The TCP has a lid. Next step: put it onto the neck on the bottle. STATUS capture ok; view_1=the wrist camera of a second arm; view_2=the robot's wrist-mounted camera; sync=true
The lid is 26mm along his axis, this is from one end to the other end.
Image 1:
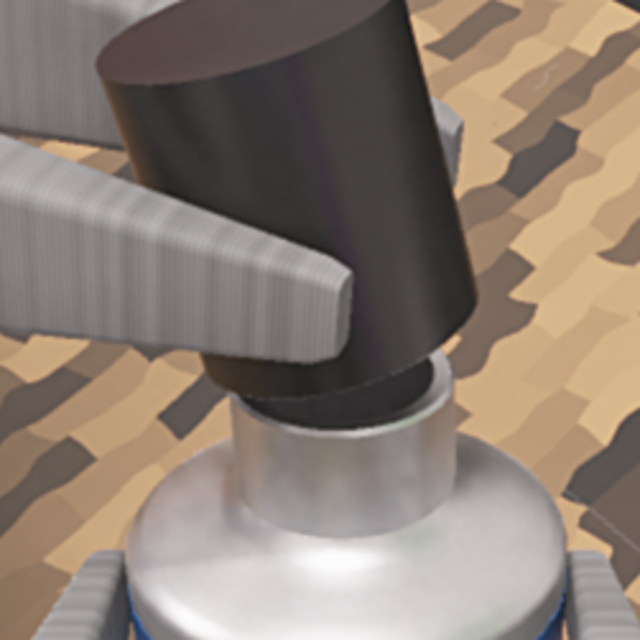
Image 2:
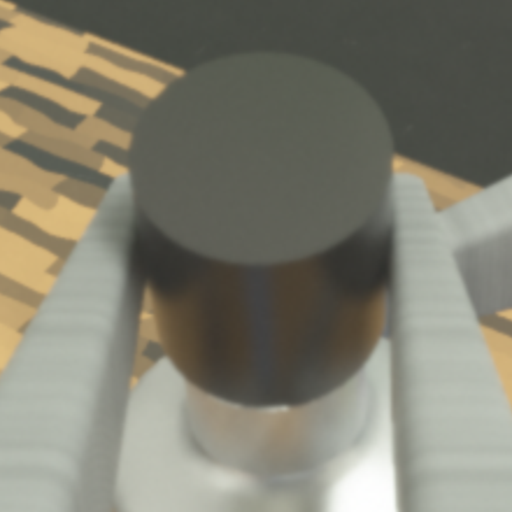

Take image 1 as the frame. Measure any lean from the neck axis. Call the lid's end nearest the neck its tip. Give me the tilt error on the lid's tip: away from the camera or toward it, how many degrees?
Toward the camera, 3.2°
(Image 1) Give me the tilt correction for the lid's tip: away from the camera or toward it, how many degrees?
Away from the camera, 3.2°
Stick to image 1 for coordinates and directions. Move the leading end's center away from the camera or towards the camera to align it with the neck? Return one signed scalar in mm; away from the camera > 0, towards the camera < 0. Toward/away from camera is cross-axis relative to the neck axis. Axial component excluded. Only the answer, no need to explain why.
0
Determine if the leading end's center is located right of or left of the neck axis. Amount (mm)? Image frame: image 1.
0 mm
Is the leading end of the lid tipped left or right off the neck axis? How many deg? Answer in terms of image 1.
right, 13.7°
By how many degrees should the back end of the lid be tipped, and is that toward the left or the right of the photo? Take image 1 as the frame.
13.7°, toward the right.
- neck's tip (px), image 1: (341, 372)
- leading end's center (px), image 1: (340, 326)
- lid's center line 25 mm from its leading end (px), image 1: (250, 30)
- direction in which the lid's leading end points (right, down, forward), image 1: [0.24, 0.79, 0.56]
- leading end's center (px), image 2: (270, 307)
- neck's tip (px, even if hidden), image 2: (272, 338)
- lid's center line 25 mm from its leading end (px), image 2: (261, 158)
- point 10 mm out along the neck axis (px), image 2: (265, 267)
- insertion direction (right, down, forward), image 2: [0.04, 0.77, 0.64]
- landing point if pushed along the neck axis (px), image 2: (273, 337)
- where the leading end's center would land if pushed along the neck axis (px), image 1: (342, 373)
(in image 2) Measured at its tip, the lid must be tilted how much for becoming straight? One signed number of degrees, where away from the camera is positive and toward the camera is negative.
-14.0°
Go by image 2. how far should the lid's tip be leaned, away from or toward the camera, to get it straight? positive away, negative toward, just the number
-14.0°
